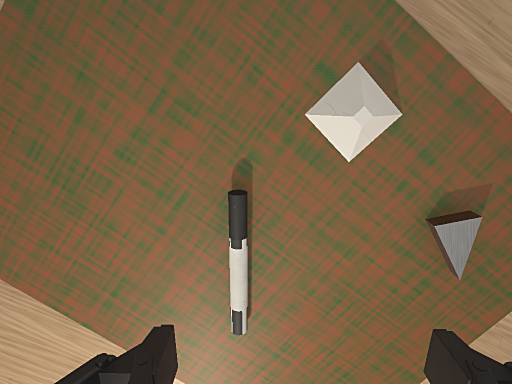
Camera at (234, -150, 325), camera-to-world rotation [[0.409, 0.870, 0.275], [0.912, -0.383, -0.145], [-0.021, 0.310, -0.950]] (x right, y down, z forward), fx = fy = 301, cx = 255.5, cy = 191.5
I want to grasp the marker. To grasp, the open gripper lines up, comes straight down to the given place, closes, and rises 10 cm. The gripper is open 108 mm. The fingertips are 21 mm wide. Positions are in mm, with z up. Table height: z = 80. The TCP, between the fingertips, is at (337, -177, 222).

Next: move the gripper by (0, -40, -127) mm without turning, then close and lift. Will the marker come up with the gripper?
No

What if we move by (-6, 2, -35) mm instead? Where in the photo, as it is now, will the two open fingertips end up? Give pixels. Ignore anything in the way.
(191, 285) and (394, 287)

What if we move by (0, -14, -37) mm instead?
(173, 301) and (368, 304)

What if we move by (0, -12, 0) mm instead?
(152, 354) and (400, 358)

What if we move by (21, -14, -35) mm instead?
(189, 330) and (379, 333)

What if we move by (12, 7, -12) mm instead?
(207, 340) and (434, 344)
